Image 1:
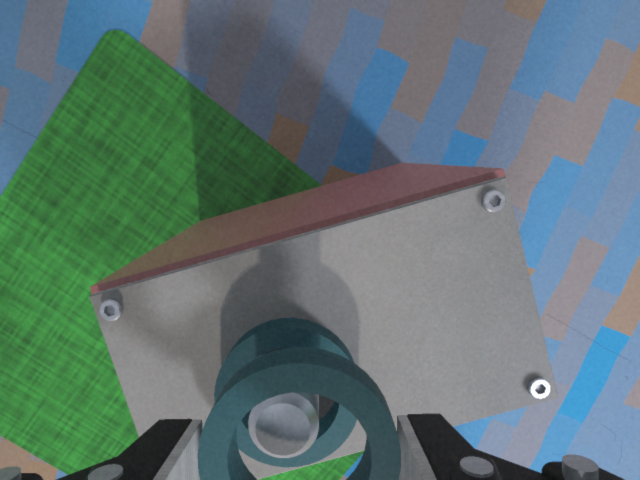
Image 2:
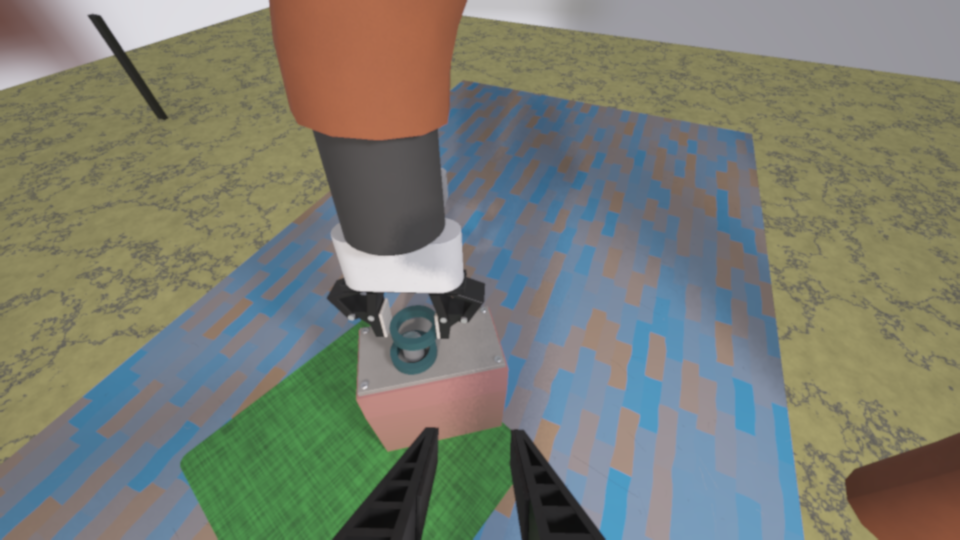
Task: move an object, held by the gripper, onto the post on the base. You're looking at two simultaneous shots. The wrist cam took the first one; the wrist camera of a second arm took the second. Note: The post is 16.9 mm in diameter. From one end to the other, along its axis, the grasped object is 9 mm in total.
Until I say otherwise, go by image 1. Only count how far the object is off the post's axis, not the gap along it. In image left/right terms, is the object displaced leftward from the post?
No
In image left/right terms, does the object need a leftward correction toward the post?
Yes
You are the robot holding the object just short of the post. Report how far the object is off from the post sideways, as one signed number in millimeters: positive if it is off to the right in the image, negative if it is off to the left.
+4.3 mm
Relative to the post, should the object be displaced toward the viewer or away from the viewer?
Away from the viewer
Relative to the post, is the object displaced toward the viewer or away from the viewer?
Toward the viewer
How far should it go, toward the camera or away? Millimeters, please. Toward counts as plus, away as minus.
-3.3 mm
